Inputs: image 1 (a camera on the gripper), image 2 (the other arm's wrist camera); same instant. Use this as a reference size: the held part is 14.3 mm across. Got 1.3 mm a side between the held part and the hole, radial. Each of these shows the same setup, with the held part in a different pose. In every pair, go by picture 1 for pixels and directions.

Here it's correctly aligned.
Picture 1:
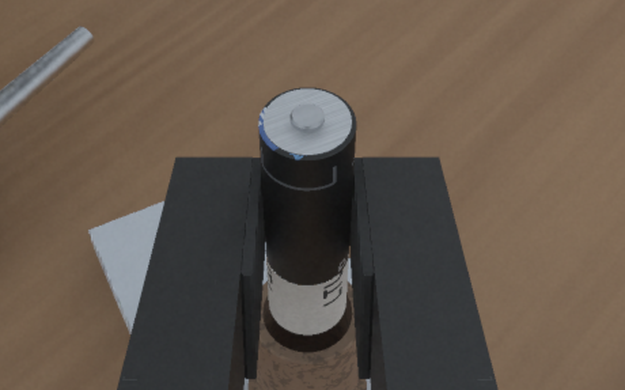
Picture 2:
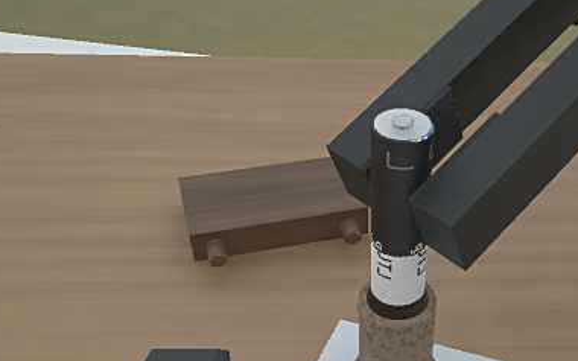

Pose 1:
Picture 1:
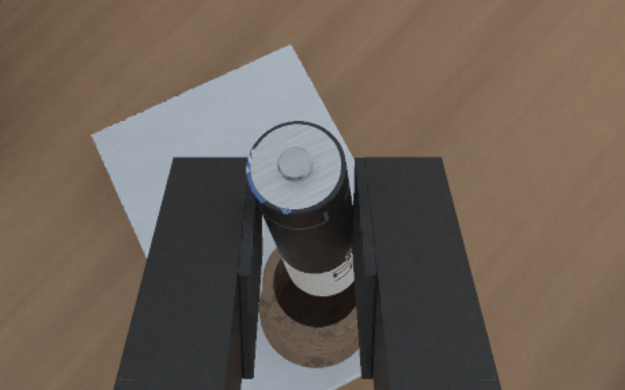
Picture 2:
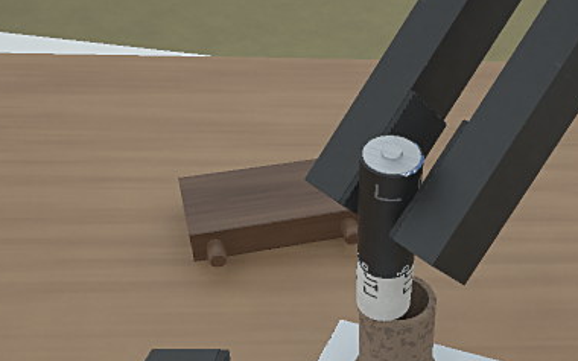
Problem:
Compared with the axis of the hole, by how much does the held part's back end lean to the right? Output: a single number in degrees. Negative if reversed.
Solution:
-5

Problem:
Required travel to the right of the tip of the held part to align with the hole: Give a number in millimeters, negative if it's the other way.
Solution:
-1

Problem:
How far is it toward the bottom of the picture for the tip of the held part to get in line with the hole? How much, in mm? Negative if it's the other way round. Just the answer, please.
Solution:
+4
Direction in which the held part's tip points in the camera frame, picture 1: [0.09, 0.39, 0.91]

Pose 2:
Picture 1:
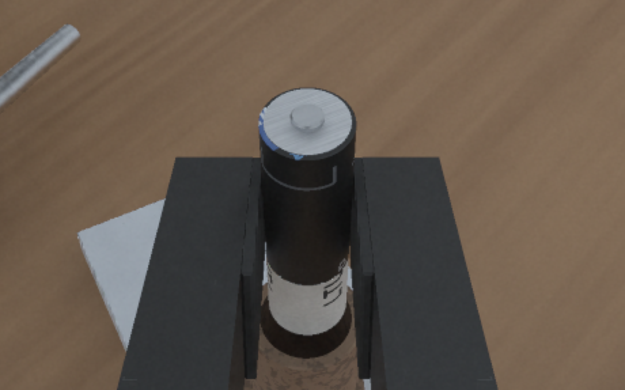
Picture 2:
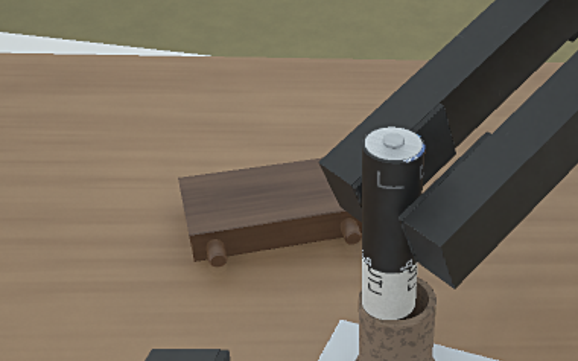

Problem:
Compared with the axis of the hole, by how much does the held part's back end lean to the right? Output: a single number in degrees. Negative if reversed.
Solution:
-1

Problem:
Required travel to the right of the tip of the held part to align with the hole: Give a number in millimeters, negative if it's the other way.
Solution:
0

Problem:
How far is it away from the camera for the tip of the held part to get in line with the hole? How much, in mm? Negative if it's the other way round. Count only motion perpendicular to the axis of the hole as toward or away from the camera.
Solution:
-3
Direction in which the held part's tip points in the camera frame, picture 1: [0.00, 0.66, 0.75]

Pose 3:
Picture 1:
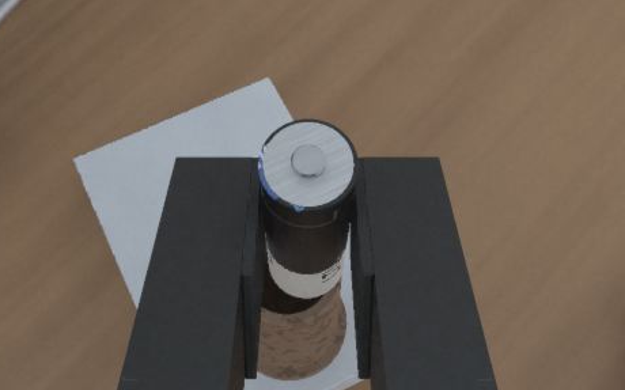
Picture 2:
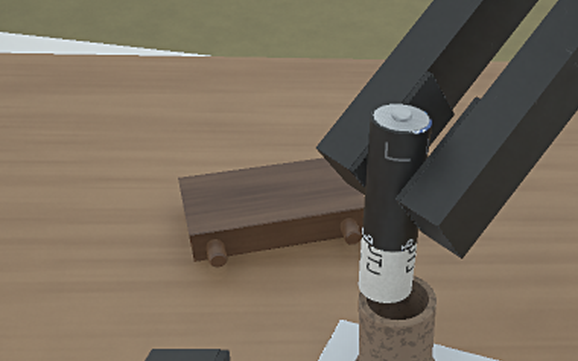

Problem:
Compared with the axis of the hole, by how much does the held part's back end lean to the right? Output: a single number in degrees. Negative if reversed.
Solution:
0

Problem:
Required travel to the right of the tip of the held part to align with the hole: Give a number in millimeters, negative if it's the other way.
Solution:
-4

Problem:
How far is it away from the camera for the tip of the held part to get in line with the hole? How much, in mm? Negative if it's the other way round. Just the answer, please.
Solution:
-1
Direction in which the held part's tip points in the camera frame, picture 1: [-0.01, 0.41, 0.91]
